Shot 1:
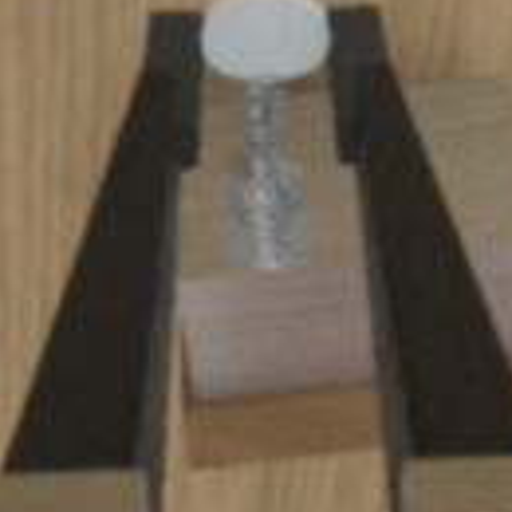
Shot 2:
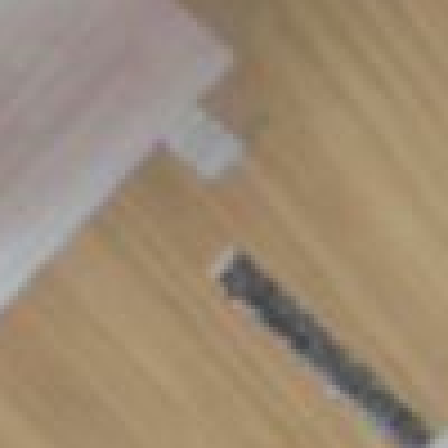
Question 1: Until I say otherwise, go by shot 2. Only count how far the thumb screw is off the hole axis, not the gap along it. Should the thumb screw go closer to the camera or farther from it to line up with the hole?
Farther
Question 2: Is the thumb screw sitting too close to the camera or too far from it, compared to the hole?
Too close
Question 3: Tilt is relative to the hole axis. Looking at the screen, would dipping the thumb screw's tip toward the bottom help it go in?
Yes
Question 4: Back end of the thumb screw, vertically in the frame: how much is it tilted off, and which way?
4°, down
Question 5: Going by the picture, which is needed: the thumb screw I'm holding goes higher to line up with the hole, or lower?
higher
